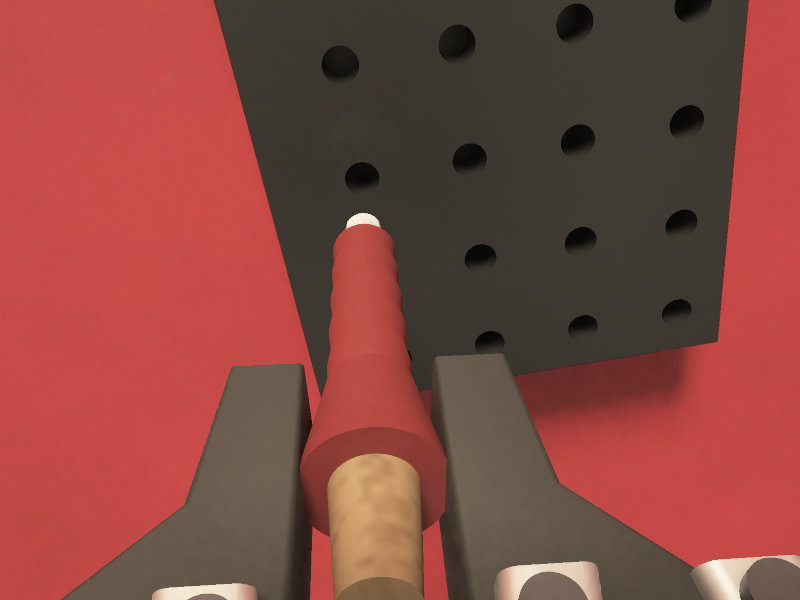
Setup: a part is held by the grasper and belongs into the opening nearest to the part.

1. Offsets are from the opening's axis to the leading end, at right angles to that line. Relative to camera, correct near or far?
Near
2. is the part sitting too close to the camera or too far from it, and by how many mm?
too far from the camera, 2.8 mm
